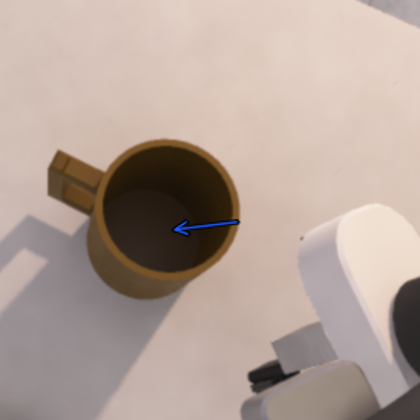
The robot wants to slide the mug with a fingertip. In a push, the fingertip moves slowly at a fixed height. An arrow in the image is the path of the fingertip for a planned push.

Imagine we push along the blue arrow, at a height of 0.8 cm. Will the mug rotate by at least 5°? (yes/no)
no
